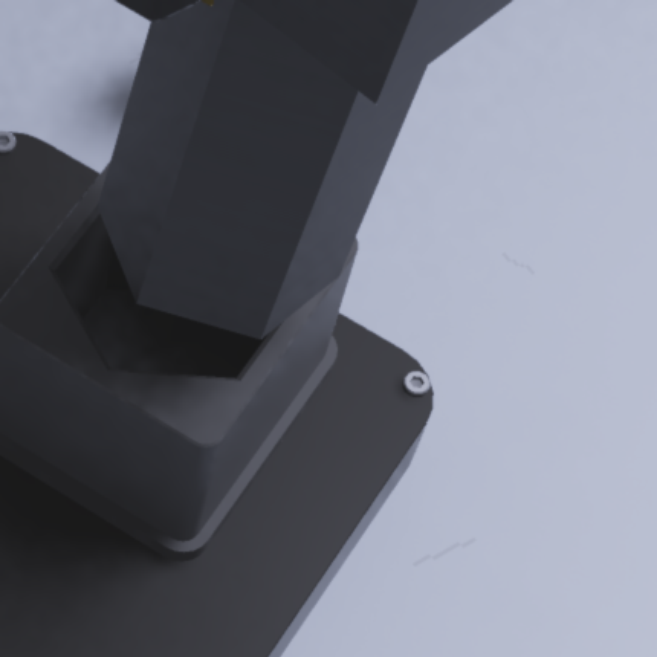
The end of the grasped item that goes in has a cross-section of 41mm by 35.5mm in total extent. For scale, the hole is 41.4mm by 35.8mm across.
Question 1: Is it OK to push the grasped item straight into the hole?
Not yet. Tilt the grasped item's top 5.1 degrees left and 9.8 degrees closer to the camera, pivoting on its lower end. Twist it 10.3 degrees counterclockwise, as seen from its top. Move the grasped item 5.3 mm left. Then guide it straight in.

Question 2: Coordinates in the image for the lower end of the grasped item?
(218, 241)

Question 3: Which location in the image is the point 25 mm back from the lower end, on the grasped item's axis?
(255, 137)

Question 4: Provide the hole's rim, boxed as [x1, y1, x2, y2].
[62, 184, 293, 374]

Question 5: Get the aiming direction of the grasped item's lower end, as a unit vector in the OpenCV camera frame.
[-0.17, 0.58, 0.80]

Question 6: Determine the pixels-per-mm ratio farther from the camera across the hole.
5.1

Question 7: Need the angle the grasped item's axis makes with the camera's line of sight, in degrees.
42.9

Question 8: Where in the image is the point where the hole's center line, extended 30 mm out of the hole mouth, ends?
(197, 178)

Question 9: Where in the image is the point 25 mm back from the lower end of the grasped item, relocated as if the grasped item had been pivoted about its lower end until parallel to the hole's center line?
(236, 154)

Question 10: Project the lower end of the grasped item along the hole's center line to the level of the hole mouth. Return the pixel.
(208, 284)
